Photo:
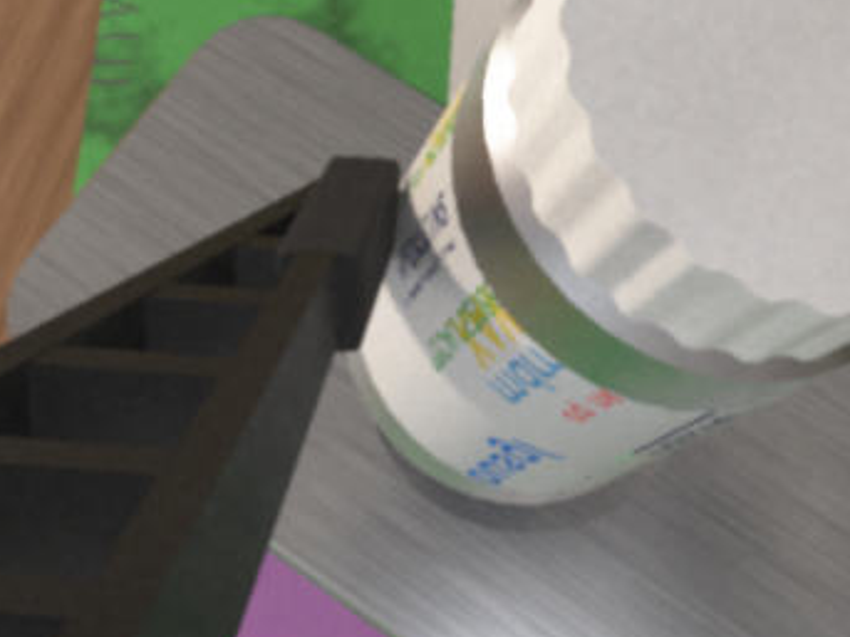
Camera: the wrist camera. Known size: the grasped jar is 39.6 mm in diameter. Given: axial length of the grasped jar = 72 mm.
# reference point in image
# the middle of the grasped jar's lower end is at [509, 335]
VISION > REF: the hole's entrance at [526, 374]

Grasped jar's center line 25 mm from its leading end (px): [583, 267]
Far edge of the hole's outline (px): [532, 226]
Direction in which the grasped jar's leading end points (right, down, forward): [-0.22, 0.29, 0.93]
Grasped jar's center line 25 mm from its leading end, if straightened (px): [511, 260]
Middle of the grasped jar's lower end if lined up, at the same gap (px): [530, 314]
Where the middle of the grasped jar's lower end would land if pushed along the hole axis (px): [507, 392]

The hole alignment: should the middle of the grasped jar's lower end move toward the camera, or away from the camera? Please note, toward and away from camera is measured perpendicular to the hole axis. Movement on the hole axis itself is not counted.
Away

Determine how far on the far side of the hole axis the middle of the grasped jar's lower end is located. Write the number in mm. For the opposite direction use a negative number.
-2.7

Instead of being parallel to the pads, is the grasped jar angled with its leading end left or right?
Left

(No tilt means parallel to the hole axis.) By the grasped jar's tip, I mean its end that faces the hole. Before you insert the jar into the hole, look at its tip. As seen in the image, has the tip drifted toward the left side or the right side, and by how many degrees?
The left side, 16.8 degrees
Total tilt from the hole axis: 16.8 deg
